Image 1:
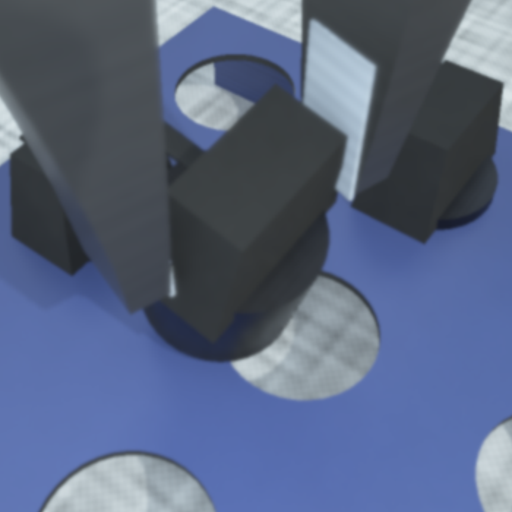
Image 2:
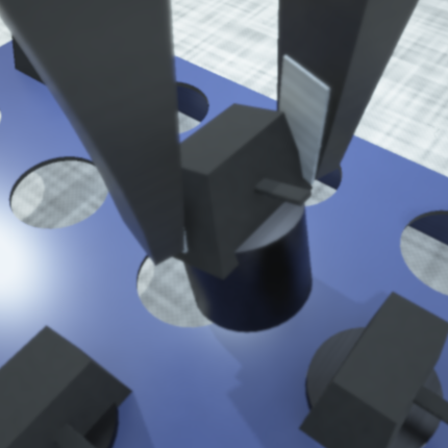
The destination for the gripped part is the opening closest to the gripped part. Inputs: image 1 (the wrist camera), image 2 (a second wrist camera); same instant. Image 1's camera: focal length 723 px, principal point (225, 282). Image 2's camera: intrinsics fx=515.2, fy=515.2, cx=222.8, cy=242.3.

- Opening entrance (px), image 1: (300, 329)
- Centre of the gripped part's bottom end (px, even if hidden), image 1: (216, 290)
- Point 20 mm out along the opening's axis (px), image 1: (308, 258)
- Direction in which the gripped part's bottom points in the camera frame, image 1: [-0.15, 0.41, 0.90]
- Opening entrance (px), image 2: (192, 276)
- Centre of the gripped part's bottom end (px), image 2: (253, 288)
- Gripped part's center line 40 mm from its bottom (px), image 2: (223, 140)
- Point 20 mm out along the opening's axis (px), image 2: (187, 226)
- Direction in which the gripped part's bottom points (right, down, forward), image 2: [0.18, 0.75, 0.63]
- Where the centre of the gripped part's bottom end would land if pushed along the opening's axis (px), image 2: (252, 297)
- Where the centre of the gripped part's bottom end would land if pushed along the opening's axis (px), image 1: (217, 302)

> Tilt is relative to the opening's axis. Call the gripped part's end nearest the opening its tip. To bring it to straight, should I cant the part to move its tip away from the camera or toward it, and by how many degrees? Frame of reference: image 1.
Tip toward the camera, 12°

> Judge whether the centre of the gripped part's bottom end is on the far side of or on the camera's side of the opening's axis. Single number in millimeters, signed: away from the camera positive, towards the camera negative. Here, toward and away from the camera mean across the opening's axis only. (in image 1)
5

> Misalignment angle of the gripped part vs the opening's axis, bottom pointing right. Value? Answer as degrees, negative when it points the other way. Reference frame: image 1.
-10

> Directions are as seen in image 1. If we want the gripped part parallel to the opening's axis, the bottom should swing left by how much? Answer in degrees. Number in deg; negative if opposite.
-10

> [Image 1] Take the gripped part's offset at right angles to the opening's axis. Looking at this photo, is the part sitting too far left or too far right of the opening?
It's sitting too far left.

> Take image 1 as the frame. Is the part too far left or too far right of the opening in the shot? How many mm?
Left, 15 mm

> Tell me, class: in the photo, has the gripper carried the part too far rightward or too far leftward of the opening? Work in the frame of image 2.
It has carried it too far rightward.

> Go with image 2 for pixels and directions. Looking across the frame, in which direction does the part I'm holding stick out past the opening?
To the right.
